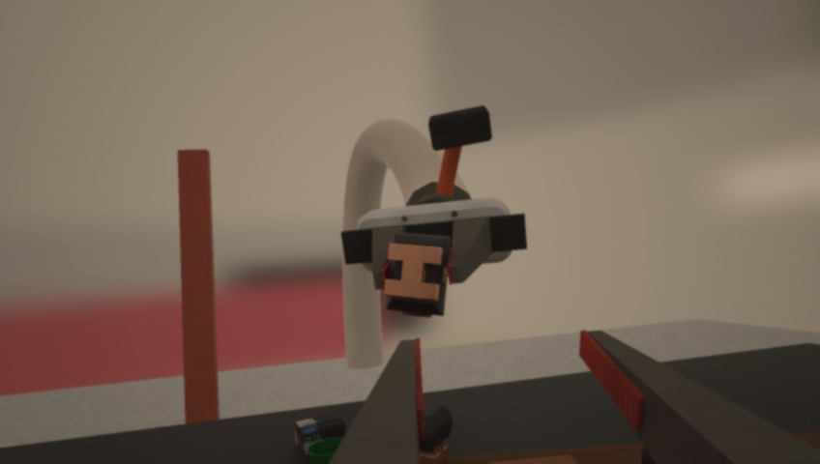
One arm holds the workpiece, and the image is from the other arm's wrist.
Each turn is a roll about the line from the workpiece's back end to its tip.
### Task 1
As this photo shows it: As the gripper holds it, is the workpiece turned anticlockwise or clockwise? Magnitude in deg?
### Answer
clockwise, 10°
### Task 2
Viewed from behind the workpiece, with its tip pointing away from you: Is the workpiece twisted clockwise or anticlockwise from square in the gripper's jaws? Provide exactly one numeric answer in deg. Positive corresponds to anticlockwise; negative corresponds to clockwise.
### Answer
+10
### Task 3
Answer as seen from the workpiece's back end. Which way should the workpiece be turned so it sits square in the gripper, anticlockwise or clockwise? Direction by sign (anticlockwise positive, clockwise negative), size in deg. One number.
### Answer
-10
